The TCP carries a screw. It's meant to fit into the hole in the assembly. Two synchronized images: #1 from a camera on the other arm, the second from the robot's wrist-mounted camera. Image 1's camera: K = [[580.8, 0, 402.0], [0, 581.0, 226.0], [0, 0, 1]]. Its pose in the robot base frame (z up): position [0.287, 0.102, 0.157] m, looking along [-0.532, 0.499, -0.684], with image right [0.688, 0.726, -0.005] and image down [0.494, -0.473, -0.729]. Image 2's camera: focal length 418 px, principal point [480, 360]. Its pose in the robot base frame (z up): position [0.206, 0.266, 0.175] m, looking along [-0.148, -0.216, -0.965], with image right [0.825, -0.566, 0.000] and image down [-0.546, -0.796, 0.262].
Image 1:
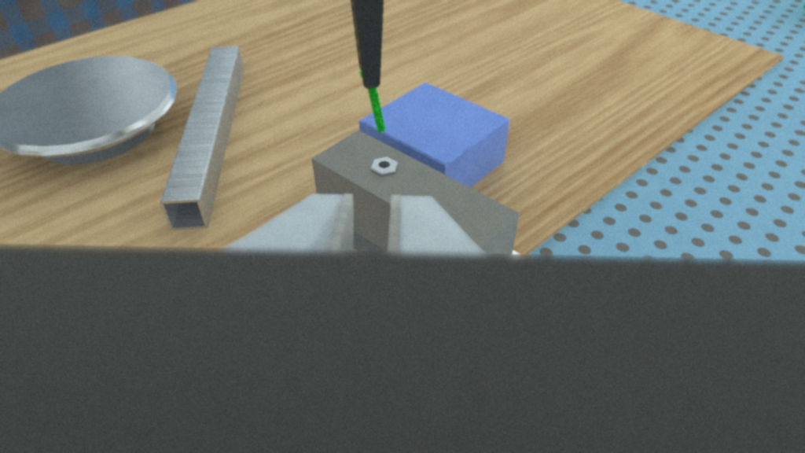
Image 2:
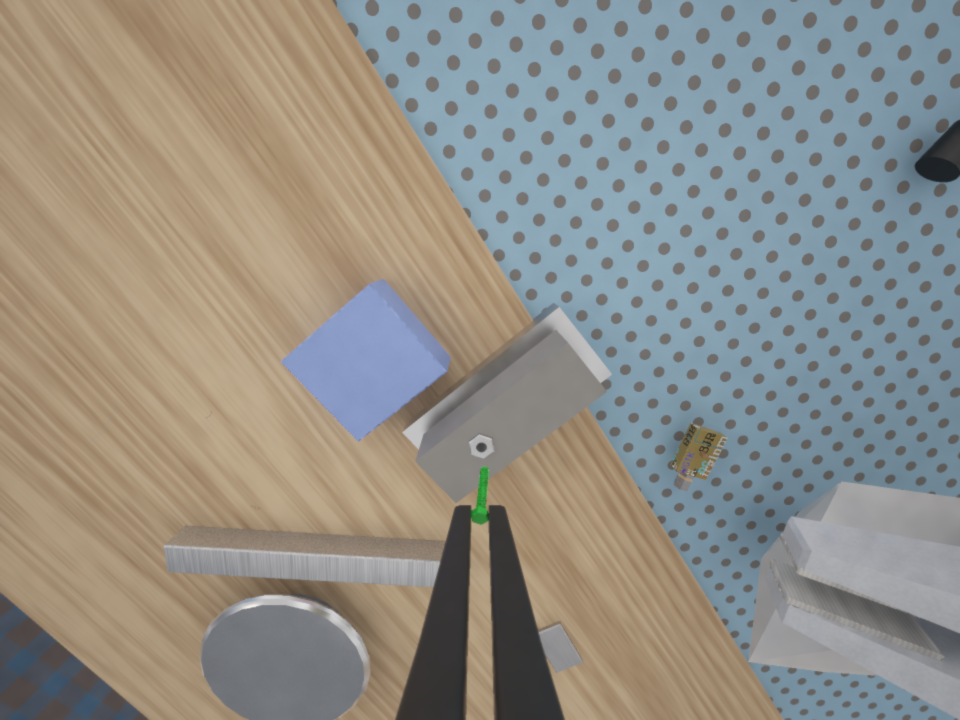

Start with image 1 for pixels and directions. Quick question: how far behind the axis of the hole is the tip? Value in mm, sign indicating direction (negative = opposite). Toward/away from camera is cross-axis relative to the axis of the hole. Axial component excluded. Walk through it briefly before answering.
Image 1: tip at [381, 130], hole at [384, 164]
Image 2: tip at [484, 469], hole at [481, 447]
Let g be the gap along the axis, d the offset away from image 1's camera, and s the offset to the right in image 1
s ≈ -0.5 mm
In image 1 it looks 11.1 mm out along the axis: 0.8 g + 0.6 d = 11.1
In image 2 it looks 1.1 mm across the axis (right is positive): -0.99 d + 0.12 s = 1.1
Solving: g = 14.8 mm, d = -1.2 mm
Answer: -1.2
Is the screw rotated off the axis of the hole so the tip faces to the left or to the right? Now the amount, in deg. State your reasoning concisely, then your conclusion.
Tip at [381, 130]
10 mm back along its center line: [375, 102]
If it were straight, that would be at [380, 103]
The difference has a component of 5.2 px to the left
At about 3.19 px/mm, that's 5.2 / 3.19 = 1.6 mm
Its tail end leans asin(1.6 / 10) = 9° that way, so its tip points to the right
Answer: Right, 9°
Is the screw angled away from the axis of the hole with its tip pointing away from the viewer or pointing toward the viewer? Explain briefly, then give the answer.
If it were straight, the screw would be seen about 56° from end-on
It's seen about 60° from end-on
Its tail end leans 60 - 56 = 4° away from the viewer, so its tip points toward the viewer
Answer: Toward
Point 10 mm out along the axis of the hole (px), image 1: [383, 140]
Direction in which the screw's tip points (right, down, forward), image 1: [0.17, 0.76, 0.63]
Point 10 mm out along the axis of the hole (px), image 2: [481, 460]
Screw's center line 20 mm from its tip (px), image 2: [480, 514]
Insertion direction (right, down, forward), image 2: [0.00, -0.26, 0.96]
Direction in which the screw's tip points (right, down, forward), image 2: [0.08, -0.41, 0.91]
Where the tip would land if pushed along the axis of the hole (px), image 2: [484, 449]
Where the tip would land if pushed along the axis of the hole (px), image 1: [382, 166]
